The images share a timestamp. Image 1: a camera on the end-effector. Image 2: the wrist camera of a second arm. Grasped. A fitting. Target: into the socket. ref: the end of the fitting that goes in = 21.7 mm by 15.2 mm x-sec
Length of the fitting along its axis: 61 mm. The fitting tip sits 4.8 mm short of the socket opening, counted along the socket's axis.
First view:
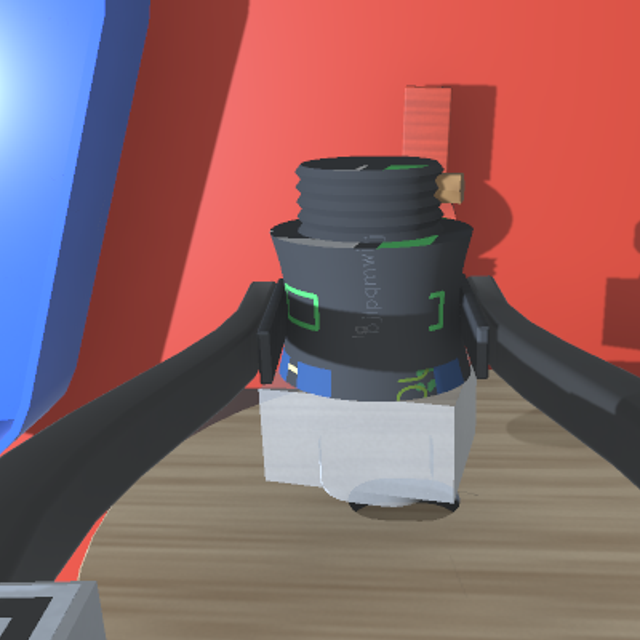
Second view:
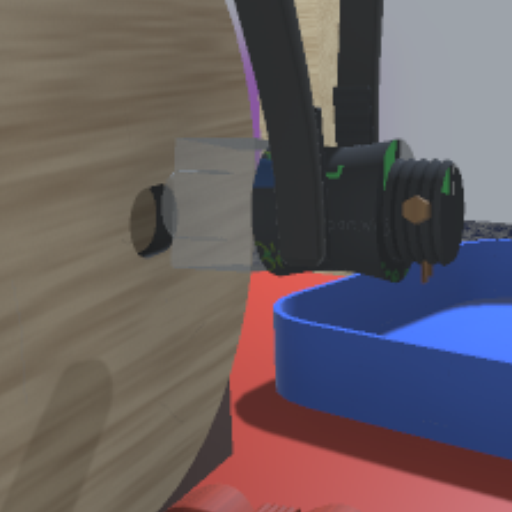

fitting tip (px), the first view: (376, 484)
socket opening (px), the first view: (403, 498)
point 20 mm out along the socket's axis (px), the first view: (402, 405)
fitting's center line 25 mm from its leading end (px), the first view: (373, 362)
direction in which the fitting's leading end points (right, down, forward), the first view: [0.03, 0.95, 0.31]
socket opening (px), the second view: (154, 220)
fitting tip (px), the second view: (183, 204)
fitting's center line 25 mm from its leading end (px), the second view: (288, 207)
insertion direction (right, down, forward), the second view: [-0.91, -0.05, 0.42]
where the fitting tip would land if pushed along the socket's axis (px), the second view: (164, 204)
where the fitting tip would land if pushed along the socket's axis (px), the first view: (377, 506)
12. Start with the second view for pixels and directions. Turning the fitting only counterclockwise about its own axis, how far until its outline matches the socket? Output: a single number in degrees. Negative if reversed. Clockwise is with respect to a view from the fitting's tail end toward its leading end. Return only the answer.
10
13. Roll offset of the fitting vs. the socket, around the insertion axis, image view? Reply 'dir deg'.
cw 10
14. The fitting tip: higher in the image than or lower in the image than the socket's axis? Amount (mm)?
3.7 mm higher
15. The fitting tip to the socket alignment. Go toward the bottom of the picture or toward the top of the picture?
down
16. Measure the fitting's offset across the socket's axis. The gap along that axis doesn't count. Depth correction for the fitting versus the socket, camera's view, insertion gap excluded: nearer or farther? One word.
nearer
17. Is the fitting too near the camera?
No
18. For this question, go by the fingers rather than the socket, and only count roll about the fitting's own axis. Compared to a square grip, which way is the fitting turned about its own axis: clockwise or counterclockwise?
clockwise
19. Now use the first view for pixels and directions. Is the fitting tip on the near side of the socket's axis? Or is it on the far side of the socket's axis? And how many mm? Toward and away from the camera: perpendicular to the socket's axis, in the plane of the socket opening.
2.6 mm to the near side
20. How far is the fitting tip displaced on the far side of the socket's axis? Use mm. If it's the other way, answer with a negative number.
-2.6
